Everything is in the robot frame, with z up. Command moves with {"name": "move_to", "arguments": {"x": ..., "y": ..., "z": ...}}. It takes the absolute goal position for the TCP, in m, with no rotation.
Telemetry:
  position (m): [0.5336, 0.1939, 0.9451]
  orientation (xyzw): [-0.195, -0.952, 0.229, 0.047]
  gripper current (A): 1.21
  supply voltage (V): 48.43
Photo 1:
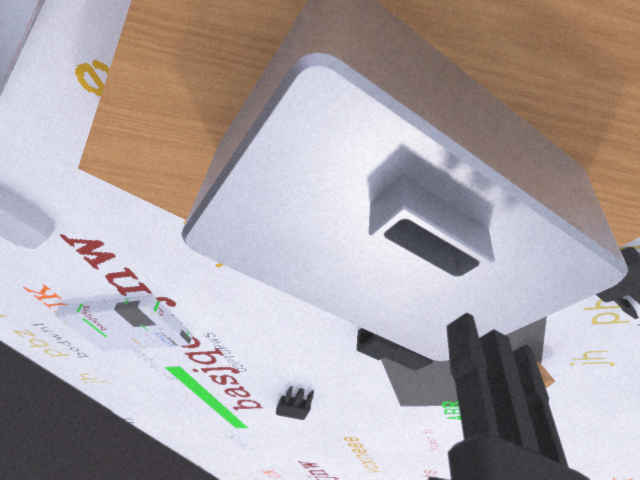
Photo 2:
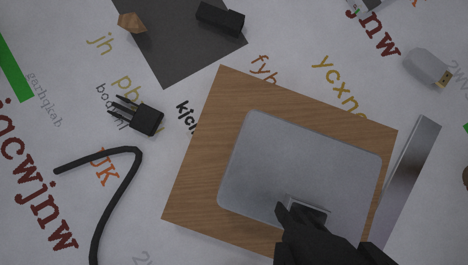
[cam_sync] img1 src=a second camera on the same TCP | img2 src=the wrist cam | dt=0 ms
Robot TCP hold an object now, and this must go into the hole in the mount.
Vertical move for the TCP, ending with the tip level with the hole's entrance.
{"name": "move_to", "arguments": {"x": 0.5336, "y": 0.1939, "z": 0.9330}}
